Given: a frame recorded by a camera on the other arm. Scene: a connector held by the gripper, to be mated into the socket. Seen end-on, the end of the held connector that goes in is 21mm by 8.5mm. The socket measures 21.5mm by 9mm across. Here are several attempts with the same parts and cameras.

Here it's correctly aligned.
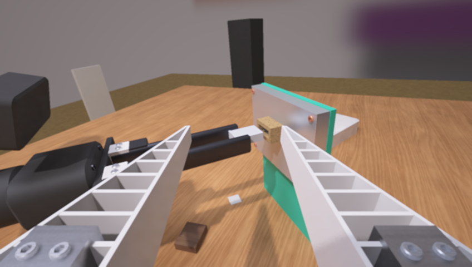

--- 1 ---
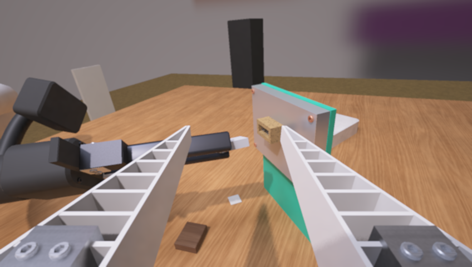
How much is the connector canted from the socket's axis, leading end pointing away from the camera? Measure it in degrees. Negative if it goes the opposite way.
1
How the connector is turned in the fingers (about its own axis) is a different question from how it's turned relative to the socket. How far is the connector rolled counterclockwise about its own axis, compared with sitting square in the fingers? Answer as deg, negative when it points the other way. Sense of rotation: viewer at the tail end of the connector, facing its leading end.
-26
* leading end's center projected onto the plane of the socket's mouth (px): [263, 136]
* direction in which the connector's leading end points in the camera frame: [0.92, -0.20, 0.34]

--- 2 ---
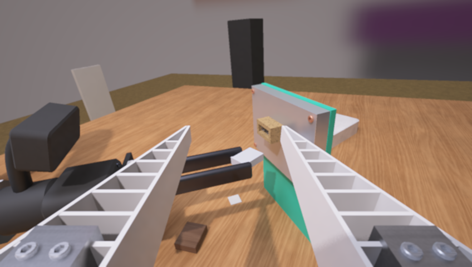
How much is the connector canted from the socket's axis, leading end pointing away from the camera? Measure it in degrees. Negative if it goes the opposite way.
17
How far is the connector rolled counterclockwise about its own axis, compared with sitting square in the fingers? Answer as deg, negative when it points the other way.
0
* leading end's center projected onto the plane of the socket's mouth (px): [260, 152]
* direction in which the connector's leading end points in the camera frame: [0.73, -0.35, 0.58]

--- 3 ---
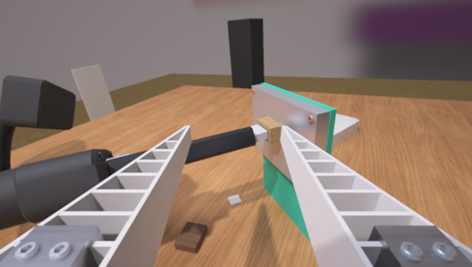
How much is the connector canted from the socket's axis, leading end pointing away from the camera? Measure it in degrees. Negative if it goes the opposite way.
-1
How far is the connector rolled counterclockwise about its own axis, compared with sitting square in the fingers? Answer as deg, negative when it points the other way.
-27
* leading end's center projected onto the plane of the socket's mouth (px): [263, 131]
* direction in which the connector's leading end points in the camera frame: [0.92, -0.27, 0.30]

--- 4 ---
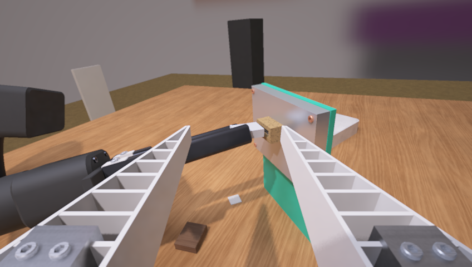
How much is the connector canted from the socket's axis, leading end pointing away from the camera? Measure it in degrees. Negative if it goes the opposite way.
-2
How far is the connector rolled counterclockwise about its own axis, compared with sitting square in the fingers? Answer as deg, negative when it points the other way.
-18
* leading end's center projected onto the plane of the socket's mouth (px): [263, 128]
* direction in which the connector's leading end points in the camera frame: [0.95, -0.14, 0.28]
